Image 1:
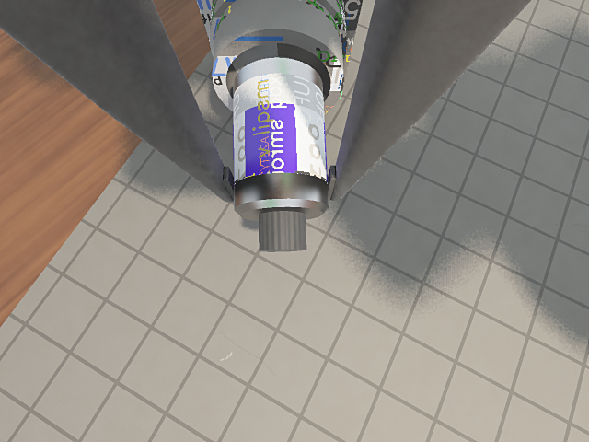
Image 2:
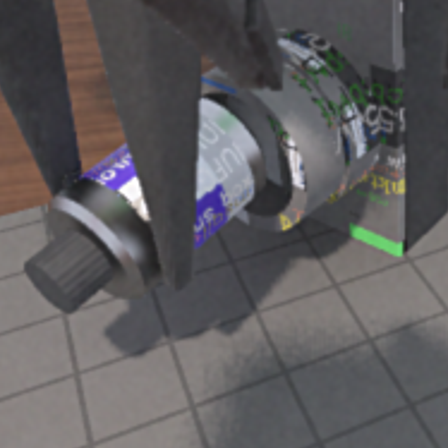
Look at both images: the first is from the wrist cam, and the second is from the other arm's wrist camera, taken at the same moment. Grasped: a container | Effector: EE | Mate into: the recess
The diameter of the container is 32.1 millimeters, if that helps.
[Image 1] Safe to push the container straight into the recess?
No. Tilt the container's rear end 7.0 degrees closer to the camera, pivoting on its leading end. Shift the container 6.6 mm farther from the camera. Then slide it straight in.
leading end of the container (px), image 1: (278, 84)
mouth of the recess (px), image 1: (279, 88)
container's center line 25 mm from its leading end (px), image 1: (280, 149)
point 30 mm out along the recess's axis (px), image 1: (278, 157)
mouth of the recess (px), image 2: (239, 156)
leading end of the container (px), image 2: (226, 143)
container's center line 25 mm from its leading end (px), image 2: (161, 196)
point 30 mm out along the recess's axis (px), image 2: (158, 209)
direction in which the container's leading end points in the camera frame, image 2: [0.54, -0.57, 0.62]
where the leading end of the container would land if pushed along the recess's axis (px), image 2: (237, 136)
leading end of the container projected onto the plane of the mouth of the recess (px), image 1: (278, 75)
